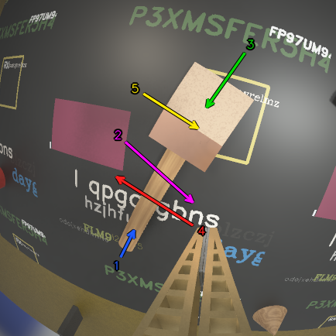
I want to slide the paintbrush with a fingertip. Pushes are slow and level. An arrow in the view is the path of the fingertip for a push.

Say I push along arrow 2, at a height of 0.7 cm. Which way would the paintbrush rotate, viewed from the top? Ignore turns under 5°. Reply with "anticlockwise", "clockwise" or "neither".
anticlockwise
